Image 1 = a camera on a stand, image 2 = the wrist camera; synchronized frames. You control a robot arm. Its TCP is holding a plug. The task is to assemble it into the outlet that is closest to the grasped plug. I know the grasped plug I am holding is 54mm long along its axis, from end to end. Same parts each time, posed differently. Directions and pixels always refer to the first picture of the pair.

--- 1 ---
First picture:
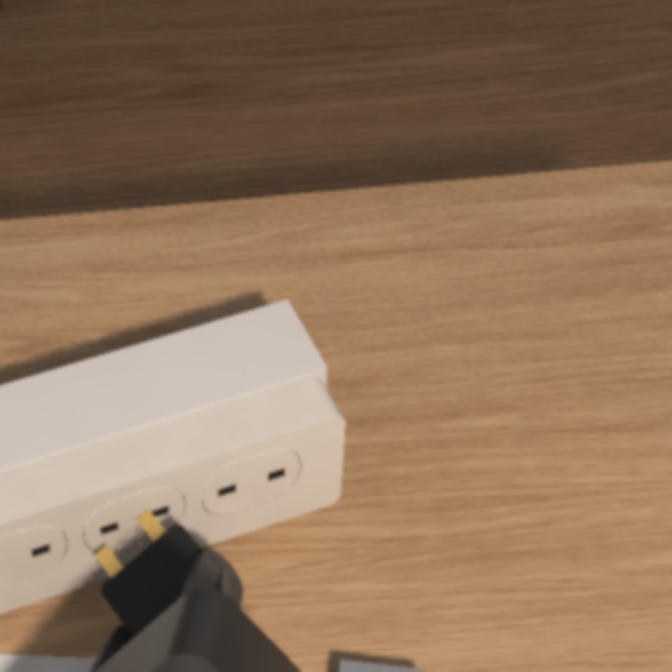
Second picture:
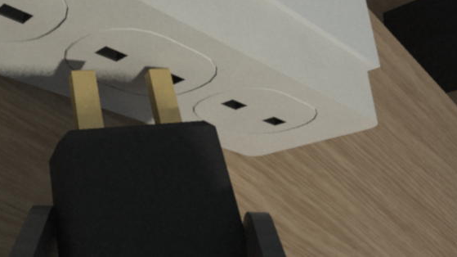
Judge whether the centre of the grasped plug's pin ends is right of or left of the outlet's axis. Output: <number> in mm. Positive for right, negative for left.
-6.6
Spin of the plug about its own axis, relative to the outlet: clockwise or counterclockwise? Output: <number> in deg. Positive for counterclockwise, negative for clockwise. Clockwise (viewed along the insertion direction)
21
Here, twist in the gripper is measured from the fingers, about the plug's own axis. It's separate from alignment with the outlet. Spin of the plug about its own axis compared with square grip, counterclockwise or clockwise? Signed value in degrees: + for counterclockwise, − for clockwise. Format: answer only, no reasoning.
-19
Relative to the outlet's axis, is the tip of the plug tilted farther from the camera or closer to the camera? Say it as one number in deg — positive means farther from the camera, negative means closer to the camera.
7
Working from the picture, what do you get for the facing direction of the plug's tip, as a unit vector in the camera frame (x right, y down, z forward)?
[-0.47, -0.43, 0.77]

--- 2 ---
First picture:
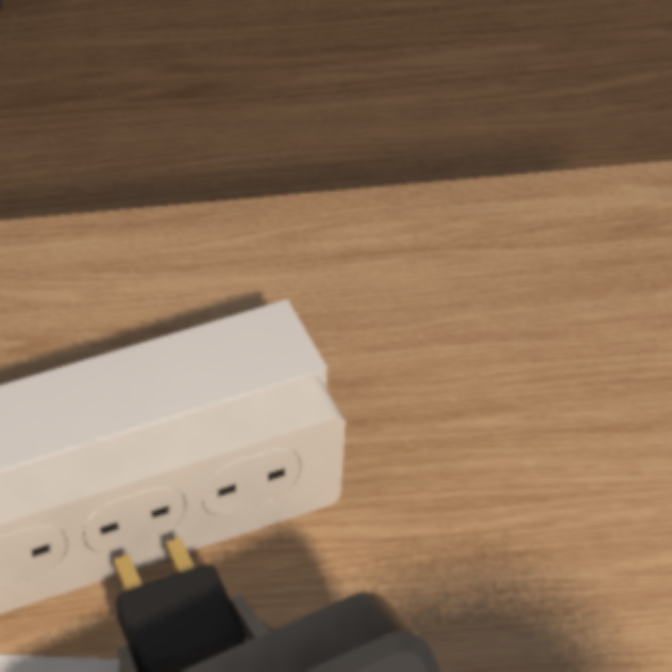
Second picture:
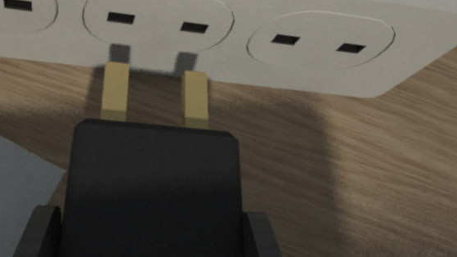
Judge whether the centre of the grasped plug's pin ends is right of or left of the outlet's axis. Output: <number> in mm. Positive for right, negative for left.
-0.1
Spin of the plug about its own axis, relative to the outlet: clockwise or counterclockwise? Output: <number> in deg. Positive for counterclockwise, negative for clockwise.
0
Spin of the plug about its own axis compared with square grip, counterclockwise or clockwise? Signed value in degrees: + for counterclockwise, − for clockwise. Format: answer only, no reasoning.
-10
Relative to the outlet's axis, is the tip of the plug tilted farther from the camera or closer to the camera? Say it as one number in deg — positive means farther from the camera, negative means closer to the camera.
0
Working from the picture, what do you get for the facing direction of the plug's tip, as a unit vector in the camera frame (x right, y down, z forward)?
[-0.32, -0.61, 0.73]

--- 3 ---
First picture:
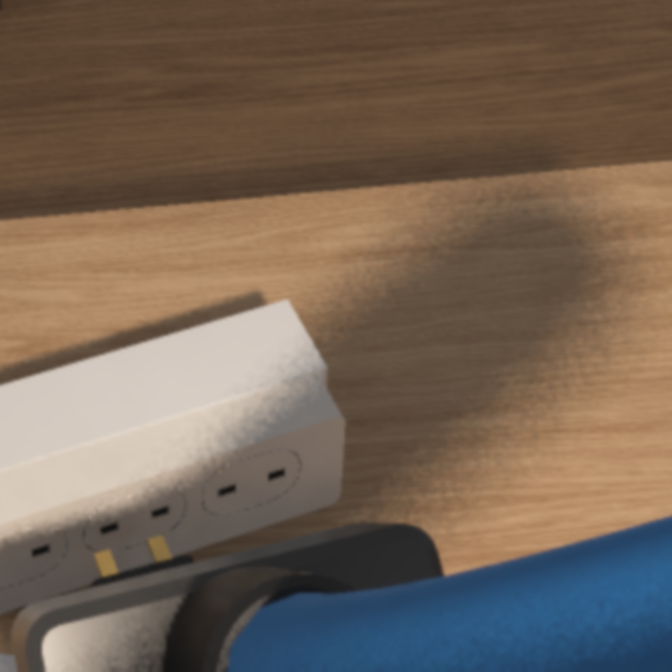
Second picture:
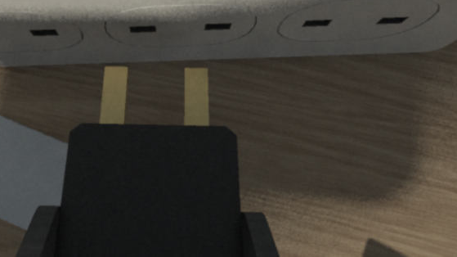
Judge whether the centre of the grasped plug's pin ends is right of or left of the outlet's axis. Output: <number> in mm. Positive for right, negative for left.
-6.5
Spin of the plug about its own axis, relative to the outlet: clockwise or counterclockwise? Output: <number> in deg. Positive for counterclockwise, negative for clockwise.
-1
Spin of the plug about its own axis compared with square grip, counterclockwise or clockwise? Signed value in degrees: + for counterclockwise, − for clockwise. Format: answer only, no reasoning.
2
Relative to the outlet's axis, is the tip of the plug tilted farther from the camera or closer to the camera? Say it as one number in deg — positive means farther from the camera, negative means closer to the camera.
11
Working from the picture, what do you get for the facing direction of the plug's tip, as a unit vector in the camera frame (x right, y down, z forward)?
[-0.25, -0.46, 0.85]
